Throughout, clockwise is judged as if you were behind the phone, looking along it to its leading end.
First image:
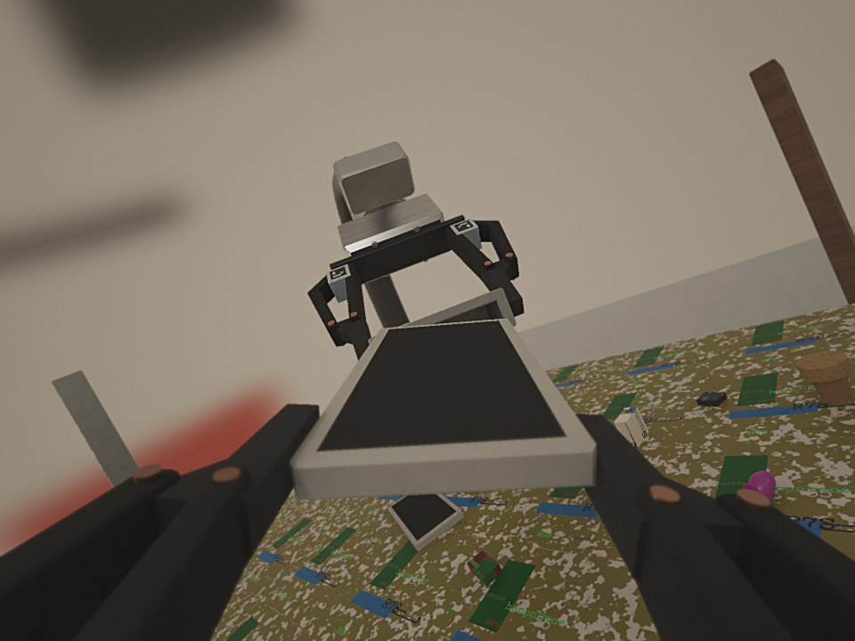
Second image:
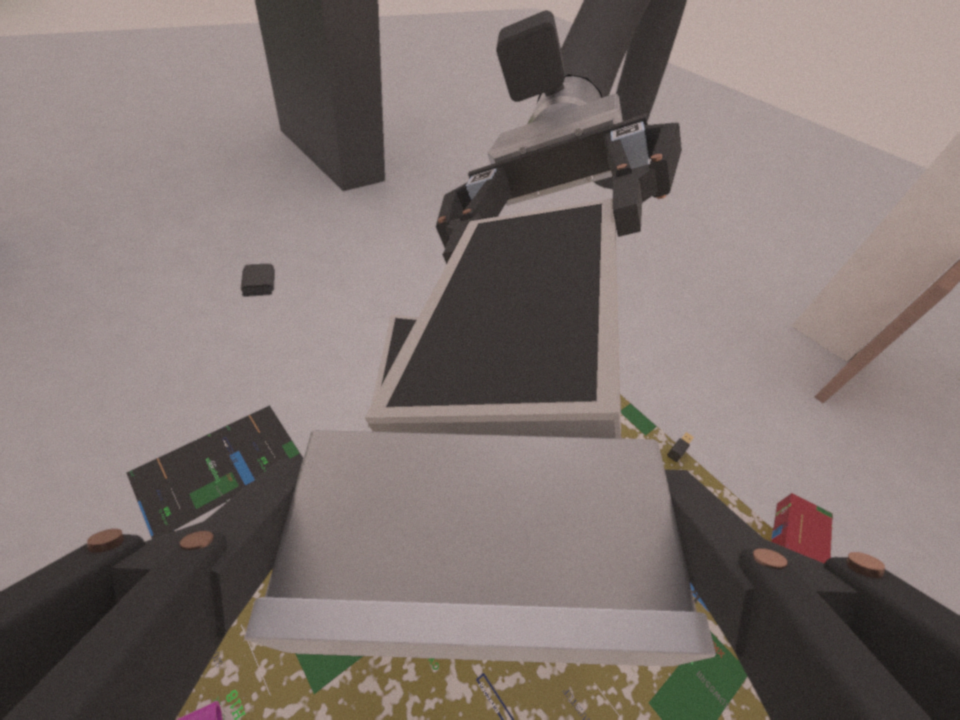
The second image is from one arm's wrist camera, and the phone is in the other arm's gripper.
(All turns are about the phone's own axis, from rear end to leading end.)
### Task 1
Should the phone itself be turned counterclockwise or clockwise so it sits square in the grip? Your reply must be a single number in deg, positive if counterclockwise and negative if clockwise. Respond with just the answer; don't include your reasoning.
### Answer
-6
